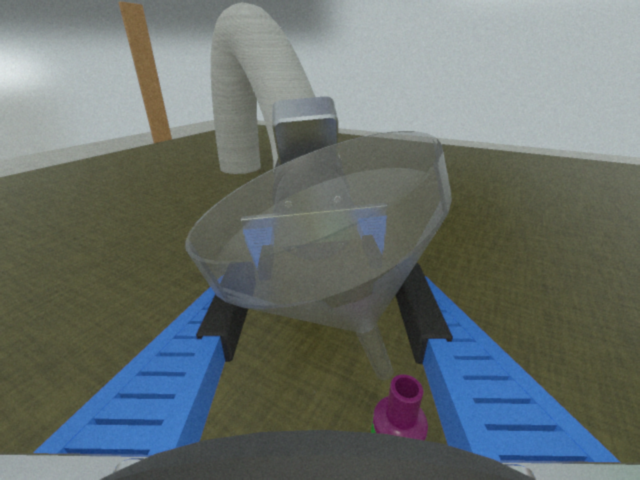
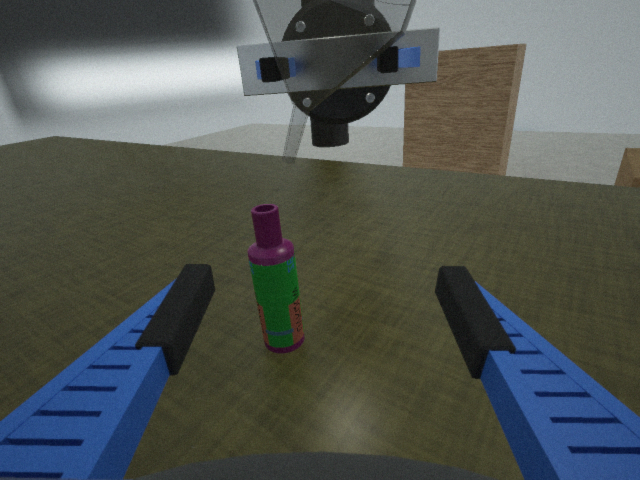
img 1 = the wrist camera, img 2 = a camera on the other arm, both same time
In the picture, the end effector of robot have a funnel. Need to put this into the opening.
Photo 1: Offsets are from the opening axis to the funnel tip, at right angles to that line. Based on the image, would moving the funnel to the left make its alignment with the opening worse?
Yes
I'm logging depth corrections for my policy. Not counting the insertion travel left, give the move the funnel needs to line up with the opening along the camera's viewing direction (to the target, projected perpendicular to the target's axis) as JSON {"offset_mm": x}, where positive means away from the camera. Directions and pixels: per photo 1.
{"offset_mm": 11.2}
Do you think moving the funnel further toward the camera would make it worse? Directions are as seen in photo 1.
Yes
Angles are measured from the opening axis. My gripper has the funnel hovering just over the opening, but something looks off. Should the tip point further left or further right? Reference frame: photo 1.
Further left.
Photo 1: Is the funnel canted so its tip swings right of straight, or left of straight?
Right
